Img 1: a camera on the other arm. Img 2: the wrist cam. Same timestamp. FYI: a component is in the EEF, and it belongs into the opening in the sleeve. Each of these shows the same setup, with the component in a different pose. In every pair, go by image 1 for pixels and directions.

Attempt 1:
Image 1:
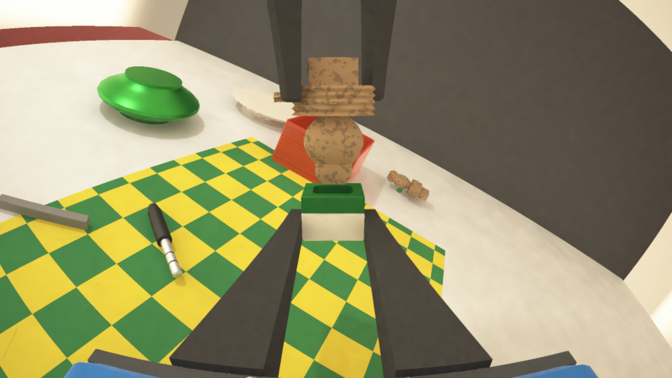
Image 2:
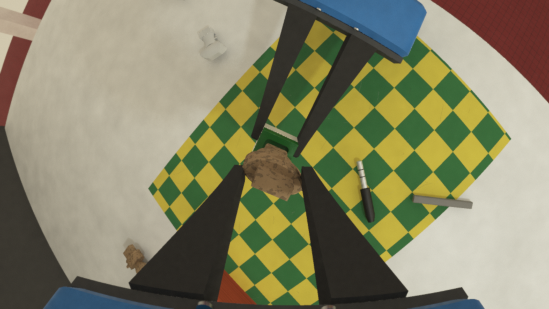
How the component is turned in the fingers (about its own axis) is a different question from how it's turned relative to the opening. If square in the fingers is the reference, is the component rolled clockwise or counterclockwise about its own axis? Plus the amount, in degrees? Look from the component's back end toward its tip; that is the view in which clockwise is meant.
Clockwise, 24°
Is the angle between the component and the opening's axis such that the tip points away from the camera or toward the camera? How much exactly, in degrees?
0°
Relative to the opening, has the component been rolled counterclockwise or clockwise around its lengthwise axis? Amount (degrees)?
0°
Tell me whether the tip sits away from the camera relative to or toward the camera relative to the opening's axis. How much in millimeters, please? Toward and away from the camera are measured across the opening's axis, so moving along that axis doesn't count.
0 mm
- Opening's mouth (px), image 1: [333, 189]
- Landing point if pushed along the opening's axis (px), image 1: [333, 189]

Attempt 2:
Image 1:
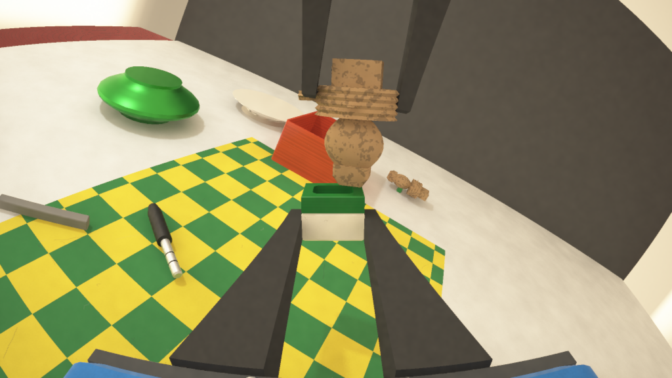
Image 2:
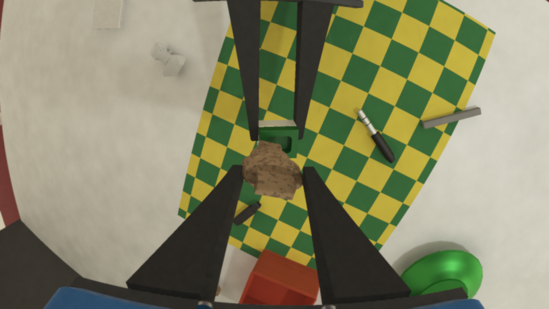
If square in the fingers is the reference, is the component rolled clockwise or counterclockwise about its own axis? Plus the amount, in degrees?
Clockwise, 14°
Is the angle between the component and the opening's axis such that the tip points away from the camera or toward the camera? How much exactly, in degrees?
Away, 2°
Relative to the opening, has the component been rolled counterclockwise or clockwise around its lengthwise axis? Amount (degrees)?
Clockwise, 14°
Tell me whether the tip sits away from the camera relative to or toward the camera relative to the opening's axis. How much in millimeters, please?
0 mm
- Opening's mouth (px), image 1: [333, 189]
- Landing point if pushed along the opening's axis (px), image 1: [351, 189]

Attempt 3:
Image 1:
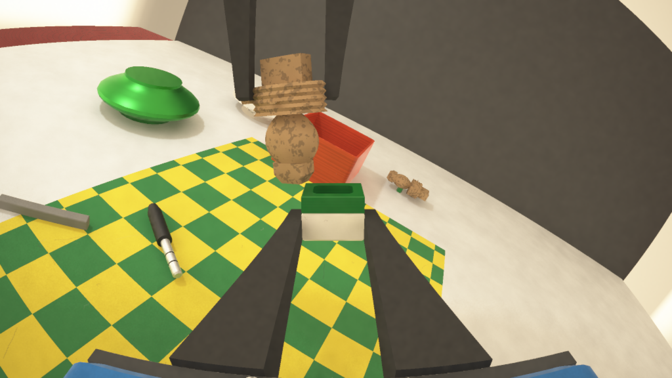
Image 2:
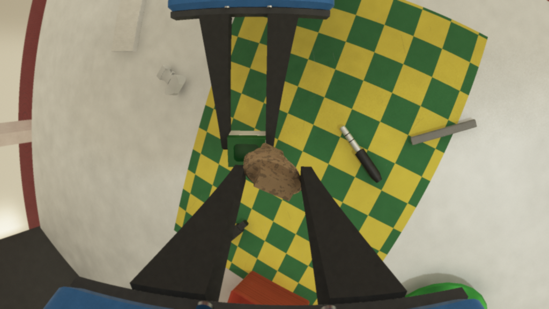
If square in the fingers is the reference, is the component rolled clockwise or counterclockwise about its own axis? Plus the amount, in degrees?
Clockwise, 26°
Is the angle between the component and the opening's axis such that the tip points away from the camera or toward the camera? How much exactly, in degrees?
Toward, 1°
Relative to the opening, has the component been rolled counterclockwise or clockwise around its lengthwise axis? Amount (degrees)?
Clockwise, 26°
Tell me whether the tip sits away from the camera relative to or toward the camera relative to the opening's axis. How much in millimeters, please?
Toward, 2 mm
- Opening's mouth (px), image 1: [333, 189]
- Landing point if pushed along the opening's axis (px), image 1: [295, 191]

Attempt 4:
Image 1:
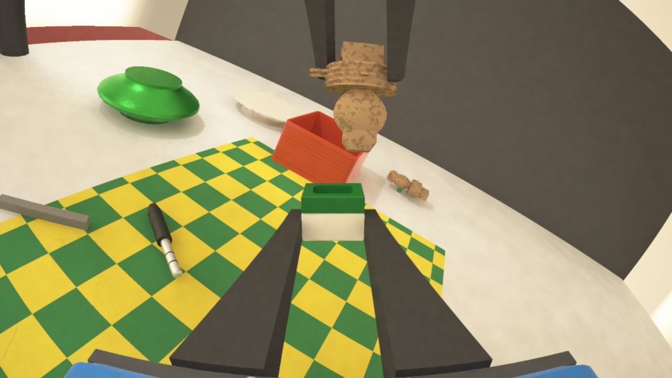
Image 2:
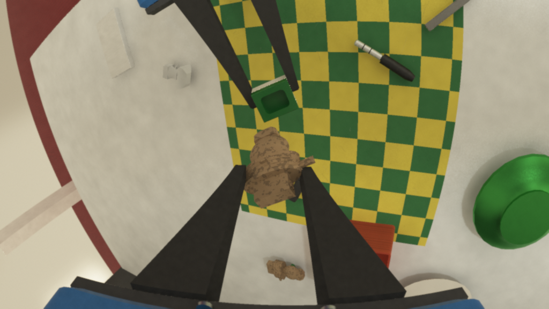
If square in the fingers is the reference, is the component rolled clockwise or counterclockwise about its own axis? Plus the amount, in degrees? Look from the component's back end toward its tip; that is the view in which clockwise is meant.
Counterclockwise, 26°
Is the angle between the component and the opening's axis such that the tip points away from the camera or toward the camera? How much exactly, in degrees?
Toward, 17°
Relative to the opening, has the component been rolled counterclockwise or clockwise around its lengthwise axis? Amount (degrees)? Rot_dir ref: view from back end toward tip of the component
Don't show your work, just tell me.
Counterclockwise, 3°
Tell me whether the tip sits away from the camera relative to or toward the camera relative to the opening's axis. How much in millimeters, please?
Away, 16 mm
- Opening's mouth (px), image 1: [333, 189]
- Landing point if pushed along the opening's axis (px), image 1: [358, 181]
